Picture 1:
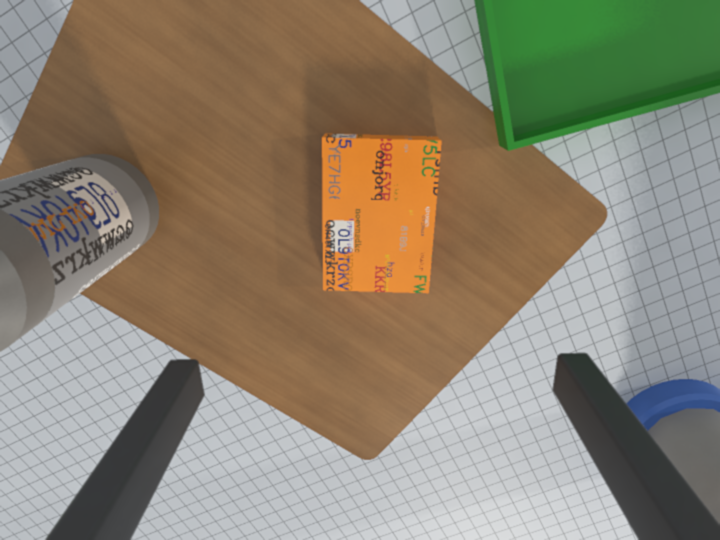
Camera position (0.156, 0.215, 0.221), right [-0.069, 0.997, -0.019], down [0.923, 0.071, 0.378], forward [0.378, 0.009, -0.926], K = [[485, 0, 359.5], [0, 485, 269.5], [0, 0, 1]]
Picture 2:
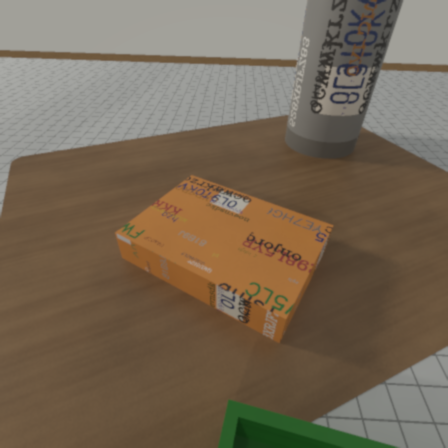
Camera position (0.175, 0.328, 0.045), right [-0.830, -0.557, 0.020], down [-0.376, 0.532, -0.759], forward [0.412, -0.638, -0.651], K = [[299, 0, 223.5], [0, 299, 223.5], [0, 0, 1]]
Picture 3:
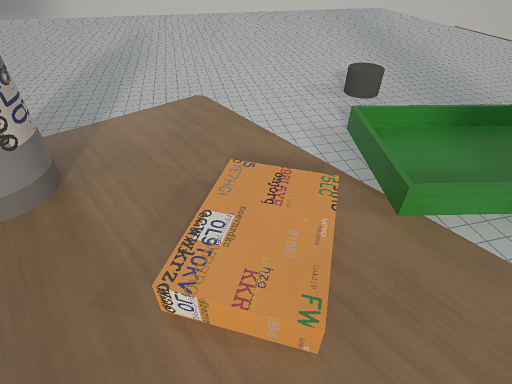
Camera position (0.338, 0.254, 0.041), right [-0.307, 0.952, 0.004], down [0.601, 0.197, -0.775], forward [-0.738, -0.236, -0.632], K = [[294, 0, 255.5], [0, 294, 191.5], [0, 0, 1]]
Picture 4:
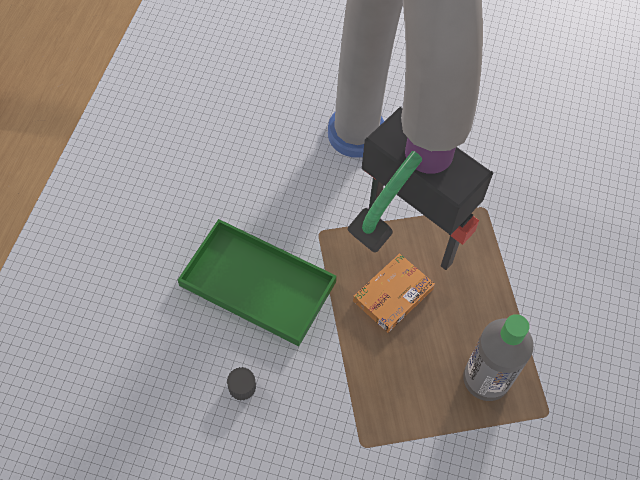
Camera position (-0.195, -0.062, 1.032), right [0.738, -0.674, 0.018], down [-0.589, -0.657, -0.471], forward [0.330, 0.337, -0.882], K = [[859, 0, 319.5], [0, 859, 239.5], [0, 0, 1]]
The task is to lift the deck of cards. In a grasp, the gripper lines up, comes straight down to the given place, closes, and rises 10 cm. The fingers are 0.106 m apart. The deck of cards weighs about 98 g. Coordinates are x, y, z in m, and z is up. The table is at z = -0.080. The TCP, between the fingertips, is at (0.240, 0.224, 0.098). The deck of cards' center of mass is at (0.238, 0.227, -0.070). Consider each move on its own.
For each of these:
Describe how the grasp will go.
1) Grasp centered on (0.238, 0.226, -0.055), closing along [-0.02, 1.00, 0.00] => The fingers miss it, and close on air.
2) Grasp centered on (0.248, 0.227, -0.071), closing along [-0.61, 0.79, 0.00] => It's held firmly, and lifts cleanly.
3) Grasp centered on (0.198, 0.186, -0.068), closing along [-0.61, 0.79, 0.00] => It slips out as the fingers close.
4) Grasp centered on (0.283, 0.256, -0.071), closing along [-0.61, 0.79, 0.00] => It slips out as the fingers close.
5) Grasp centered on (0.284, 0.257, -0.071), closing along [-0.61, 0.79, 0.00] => It slips out as the fingers close.
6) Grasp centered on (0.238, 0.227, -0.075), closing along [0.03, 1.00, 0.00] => It's held firmly, and lifts cleanly.
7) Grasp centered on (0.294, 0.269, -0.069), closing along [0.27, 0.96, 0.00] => A finger hits the deck of cards on the way in.
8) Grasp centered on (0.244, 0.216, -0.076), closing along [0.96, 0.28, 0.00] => A finger hits the deck of cards on the way in.
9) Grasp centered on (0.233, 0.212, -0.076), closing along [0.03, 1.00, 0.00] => It's held firmly, and lifts cleanly.
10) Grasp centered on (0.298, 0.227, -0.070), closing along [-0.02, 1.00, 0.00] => The fingers miss it, and close on air.
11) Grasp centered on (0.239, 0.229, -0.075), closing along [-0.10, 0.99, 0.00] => It's held firmly, and lifts cleanly.
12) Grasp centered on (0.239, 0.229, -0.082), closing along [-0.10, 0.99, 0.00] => A finger hits the table on the way in.
